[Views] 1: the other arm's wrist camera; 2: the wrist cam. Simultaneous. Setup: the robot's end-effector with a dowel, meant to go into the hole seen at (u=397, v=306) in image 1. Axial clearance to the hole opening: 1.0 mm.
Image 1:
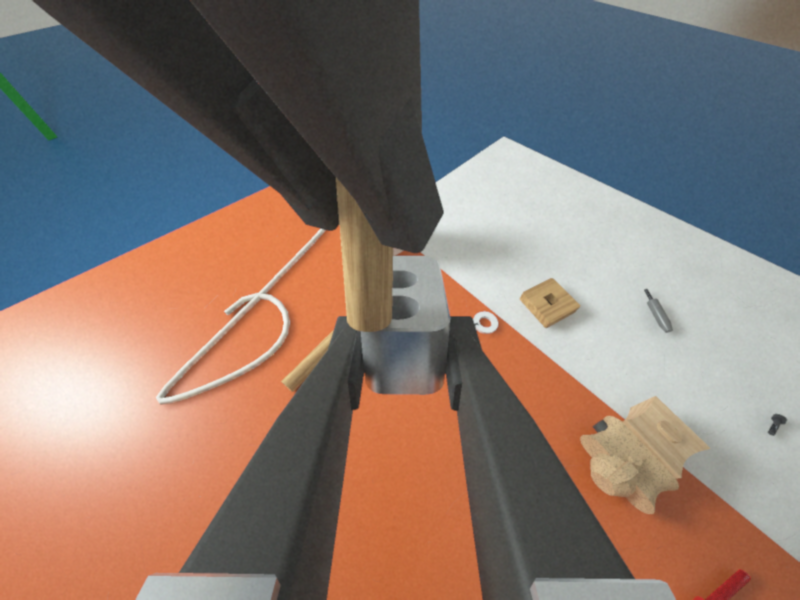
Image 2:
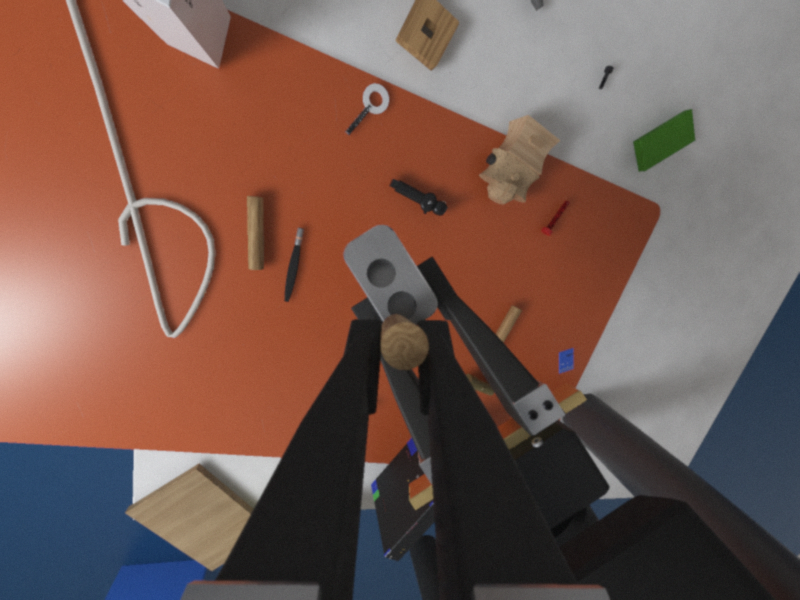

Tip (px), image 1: [369, 317]
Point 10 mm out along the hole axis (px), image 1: [397, 277]
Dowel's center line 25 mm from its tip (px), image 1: [367, 233]
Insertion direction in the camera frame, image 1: [0.01, 0.85, 0.53]
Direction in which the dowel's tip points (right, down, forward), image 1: [-0.03, 0.82, 0.56]
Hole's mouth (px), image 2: [401, 305]
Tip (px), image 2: [395, 328]
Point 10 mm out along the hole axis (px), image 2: [402, 305]
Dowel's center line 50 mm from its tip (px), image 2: [402, 341]
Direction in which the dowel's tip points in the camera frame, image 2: [-0.05, 0.01, 1.00]
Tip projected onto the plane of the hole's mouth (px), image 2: [395, 327]
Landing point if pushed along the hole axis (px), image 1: [369, 320]
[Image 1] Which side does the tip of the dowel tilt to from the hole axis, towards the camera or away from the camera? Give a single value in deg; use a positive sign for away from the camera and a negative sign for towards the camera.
+2
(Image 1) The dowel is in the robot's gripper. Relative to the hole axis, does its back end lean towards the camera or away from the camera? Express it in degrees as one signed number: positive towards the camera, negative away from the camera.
+2
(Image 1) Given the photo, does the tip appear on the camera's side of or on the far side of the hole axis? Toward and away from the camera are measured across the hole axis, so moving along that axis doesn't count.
Camera's side
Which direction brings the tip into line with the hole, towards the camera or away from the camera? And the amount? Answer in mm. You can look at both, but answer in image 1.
Away, 6.4 mm
